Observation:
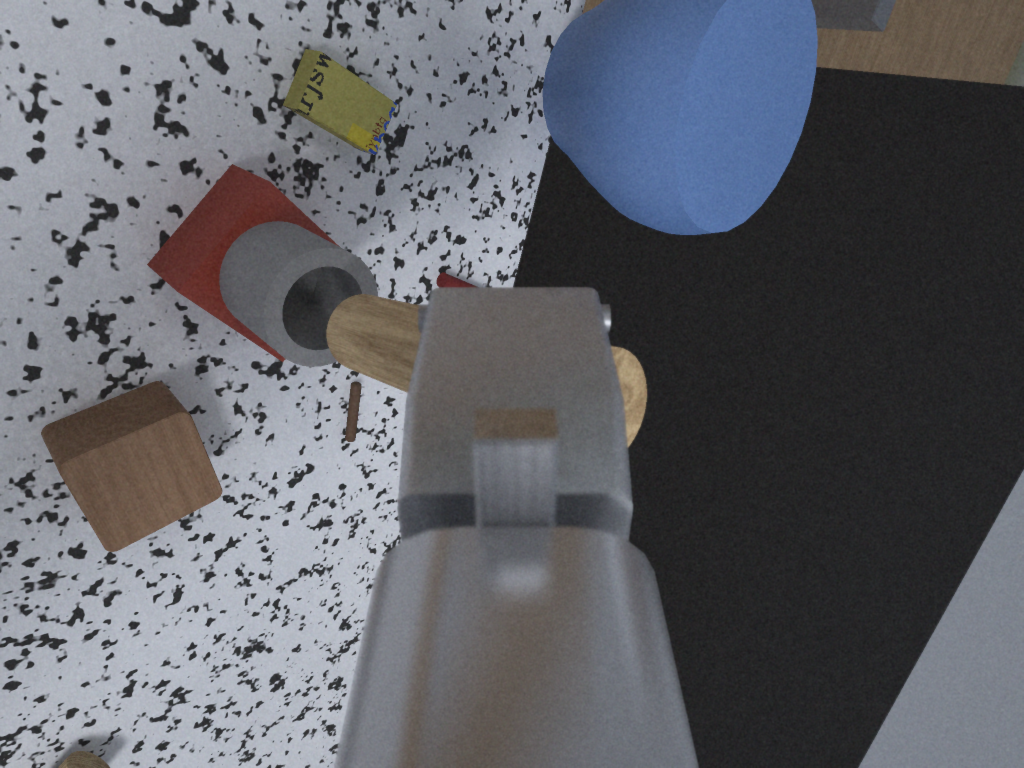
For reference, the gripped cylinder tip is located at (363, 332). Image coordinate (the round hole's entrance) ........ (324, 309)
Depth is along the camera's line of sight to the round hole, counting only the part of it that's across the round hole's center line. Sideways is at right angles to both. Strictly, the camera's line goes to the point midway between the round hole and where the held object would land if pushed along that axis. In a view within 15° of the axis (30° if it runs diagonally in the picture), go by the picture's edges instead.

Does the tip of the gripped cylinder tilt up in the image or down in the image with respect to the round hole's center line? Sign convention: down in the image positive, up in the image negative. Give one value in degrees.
7.6
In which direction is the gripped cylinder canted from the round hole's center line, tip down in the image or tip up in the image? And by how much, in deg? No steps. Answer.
Down, 7.6°
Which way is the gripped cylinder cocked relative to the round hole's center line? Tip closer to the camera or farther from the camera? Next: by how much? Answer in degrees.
Farther, 10.9°
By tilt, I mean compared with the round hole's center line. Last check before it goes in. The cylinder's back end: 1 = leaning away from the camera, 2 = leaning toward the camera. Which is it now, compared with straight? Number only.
2
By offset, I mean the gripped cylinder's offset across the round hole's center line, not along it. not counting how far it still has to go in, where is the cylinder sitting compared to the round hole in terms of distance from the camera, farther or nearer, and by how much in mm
farther, 3 mm
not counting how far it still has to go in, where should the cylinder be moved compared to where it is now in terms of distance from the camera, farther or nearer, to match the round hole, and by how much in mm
nearer, 3 mm
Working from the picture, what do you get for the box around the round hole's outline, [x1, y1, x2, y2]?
[282, 266, 362, 350]
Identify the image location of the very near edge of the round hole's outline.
(291, 287)
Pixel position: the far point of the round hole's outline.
(354, 329)
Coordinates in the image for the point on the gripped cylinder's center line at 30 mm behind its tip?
(409, 347)
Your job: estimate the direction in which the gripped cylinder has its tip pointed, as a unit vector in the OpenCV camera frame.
[-0.63, -0.20, 0.75]
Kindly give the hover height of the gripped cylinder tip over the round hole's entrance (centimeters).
2.1 cm
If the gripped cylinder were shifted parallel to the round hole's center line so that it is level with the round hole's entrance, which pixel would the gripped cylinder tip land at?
(332, 312)
